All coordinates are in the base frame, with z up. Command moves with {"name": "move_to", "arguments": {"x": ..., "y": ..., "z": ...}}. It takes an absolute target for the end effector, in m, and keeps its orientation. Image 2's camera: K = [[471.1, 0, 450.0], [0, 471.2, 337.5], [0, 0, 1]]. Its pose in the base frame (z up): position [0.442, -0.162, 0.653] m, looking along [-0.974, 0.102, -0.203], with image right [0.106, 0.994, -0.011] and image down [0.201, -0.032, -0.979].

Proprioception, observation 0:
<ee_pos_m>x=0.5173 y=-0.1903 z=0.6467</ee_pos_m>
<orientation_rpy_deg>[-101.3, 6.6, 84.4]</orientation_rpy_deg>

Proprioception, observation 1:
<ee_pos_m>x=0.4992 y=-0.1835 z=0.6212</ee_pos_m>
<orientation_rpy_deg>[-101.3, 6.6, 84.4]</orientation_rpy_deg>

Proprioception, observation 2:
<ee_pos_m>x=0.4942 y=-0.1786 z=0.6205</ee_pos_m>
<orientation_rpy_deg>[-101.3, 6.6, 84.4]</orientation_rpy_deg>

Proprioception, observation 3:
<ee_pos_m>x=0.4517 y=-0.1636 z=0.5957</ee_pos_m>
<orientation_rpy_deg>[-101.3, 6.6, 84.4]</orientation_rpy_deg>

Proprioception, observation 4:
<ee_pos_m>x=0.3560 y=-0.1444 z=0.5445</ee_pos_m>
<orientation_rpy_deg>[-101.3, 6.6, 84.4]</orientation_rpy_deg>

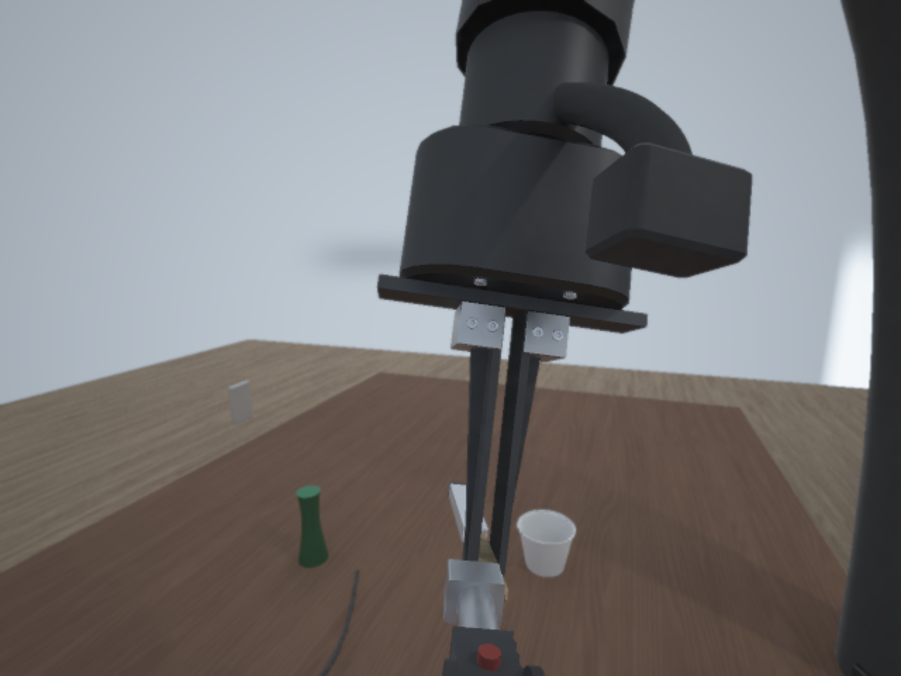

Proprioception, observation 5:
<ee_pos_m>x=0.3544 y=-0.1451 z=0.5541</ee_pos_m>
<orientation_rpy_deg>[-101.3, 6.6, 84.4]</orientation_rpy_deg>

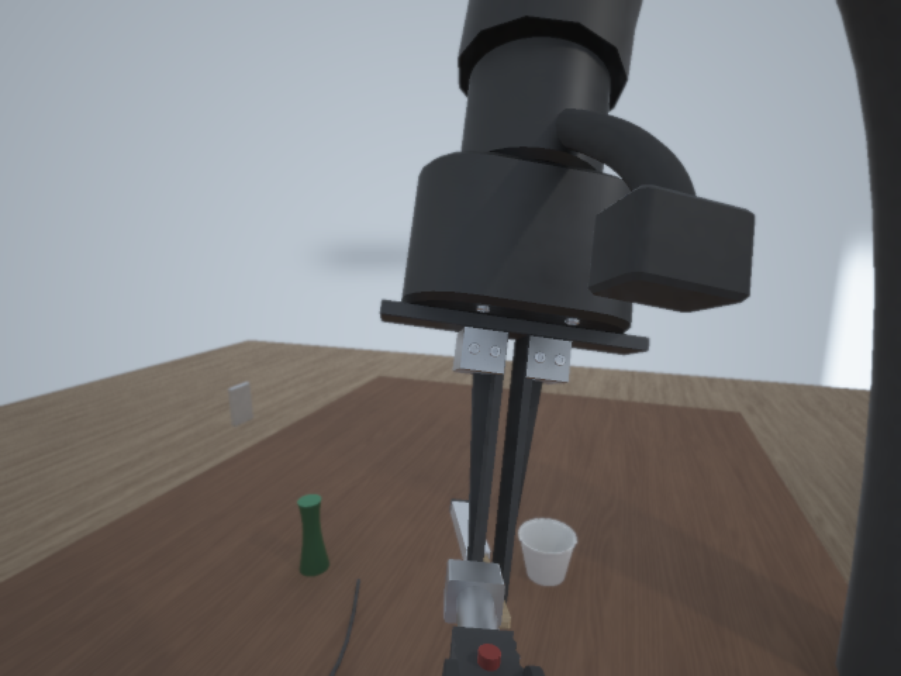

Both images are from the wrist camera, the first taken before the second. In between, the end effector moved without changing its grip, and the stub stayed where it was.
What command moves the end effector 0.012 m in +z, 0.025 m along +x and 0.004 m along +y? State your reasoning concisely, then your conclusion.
Now at x=0.3544 y=-0.1451 z=0.5541
Move by x=0.0250 y=0.0040 z=0.0120
x: 0.3544 + 0.0250 = 0.3794
y: -0.1451 + 0.0040 = -0.1411
z: 0.5541 + 0.0120 = 0.5661
Answer: {"name": "move_to", "arguments": {"x": 0.3794, "y": -0.1411, "z": 0.5661}}
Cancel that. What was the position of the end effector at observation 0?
x=0.5173 y=-0.1903 z=0.6467
